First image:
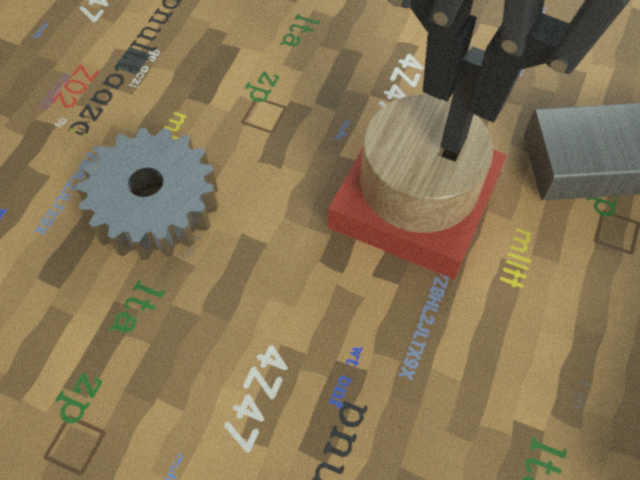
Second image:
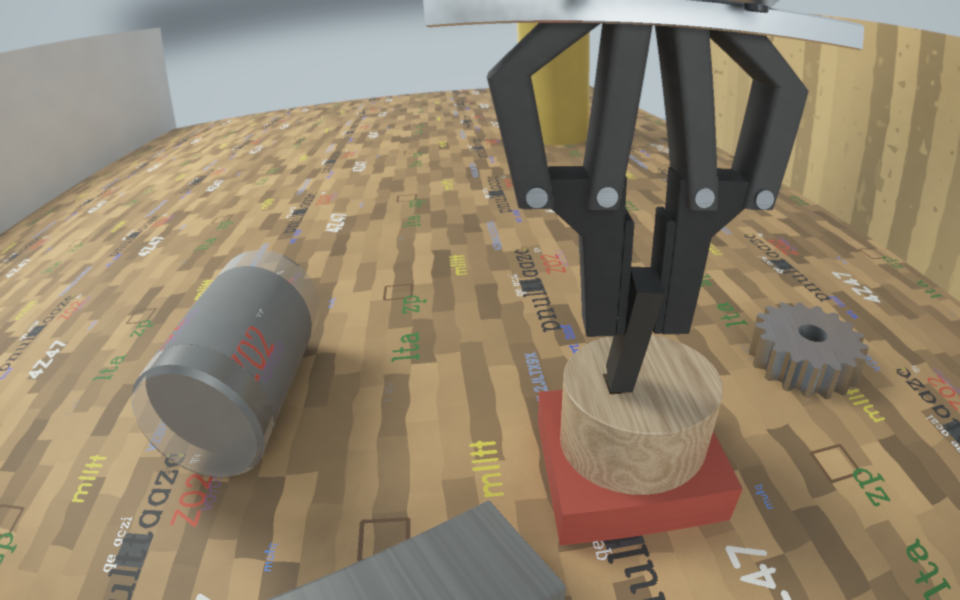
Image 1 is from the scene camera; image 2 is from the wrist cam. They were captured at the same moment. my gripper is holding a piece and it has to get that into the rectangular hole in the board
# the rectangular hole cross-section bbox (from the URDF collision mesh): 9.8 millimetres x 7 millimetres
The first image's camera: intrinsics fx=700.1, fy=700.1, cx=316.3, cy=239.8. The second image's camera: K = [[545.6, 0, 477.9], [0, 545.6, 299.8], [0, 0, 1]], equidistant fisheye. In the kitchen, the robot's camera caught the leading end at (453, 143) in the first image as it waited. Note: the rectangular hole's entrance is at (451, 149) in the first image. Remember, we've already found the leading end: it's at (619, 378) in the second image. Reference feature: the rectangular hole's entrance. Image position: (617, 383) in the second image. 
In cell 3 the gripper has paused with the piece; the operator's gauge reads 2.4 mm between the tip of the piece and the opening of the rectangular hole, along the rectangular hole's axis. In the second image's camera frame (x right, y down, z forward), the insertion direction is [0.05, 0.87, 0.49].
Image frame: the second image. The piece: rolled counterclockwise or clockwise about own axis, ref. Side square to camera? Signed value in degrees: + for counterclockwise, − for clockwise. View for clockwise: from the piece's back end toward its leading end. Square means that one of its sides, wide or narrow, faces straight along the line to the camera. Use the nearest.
21

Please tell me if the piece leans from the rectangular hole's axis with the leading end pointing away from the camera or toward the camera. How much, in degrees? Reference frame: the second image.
12° away

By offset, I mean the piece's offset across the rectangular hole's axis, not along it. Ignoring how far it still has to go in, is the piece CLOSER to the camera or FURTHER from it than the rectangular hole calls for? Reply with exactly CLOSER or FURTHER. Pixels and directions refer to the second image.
CLOSER

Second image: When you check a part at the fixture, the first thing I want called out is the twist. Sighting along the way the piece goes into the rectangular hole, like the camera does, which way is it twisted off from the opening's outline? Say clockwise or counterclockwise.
clockwise

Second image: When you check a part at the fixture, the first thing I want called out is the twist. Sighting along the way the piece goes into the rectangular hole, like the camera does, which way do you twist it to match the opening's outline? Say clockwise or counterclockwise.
counterclockwise

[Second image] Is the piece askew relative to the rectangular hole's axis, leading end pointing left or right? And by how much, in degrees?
6° left

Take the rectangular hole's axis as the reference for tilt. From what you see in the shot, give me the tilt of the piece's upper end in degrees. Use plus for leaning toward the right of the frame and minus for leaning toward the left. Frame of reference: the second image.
6°
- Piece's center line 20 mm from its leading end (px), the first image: (465, 98)
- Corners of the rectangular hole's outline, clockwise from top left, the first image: (447, 136), (464, 142), (455, 162), (437, 155)
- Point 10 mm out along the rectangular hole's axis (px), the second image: (620, 354)
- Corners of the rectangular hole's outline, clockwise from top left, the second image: (602, 373), (624, 371), (633, 392), (609, 394)
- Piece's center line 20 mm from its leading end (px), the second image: (633, 329)
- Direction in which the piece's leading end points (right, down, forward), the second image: [0.00, 0.73, 0.68]
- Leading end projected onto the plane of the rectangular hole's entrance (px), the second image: (618, 385)
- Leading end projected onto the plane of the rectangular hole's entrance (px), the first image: (452, 147)

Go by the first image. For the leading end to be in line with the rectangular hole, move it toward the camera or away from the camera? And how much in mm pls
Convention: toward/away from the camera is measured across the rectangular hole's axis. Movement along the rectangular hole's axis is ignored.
1.0 mm toward

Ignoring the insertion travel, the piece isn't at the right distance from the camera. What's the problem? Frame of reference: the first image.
It's too far from the camera.

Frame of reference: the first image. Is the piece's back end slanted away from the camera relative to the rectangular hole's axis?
Yes

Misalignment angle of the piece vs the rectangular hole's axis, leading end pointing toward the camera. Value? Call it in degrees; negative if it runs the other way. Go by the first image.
14
